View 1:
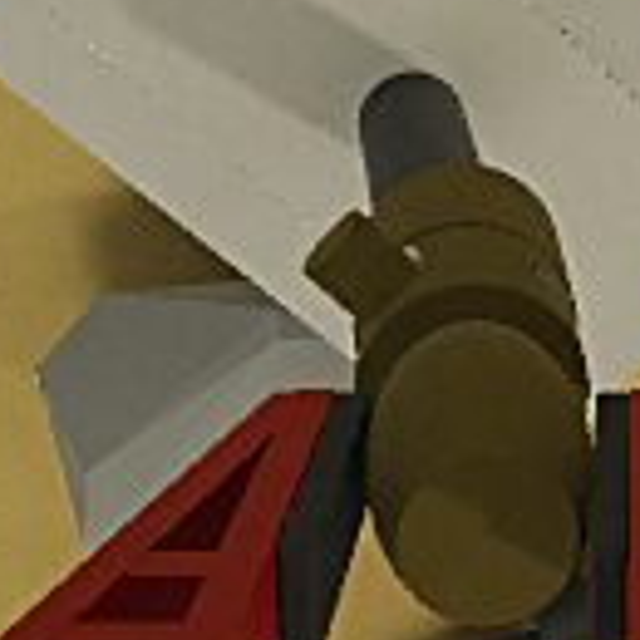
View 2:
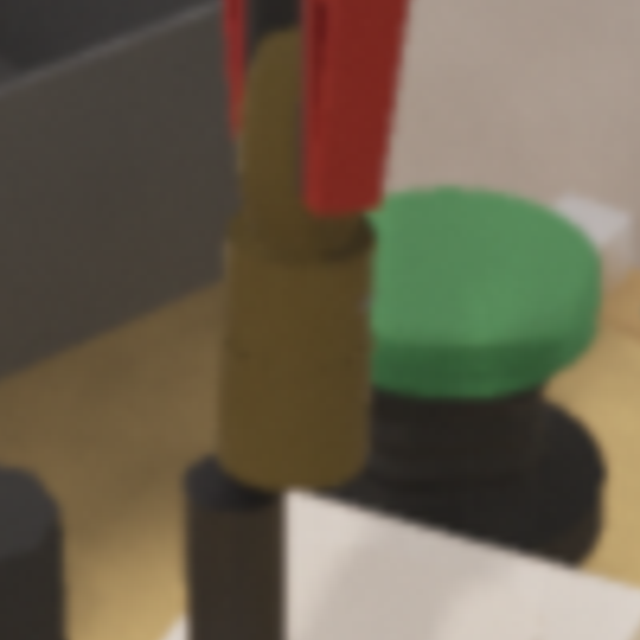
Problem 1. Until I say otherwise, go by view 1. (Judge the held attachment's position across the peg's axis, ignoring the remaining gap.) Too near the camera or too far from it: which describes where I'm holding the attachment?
Too near the camera.
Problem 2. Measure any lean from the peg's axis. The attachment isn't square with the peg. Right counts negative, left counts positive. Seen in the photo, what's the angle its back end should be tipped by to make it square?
-2.9°
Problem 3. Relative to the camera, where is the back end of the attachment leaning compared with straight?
Toward the camera
